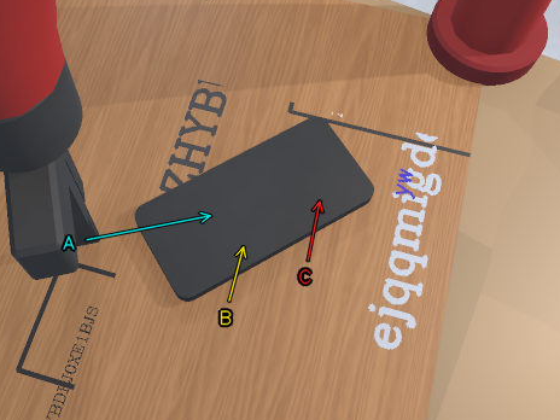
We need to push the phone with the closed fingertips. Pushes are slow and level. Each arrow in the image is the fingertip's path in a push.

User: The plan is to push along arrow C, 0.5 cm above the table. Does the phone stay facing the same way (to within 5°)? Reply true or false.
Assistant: false
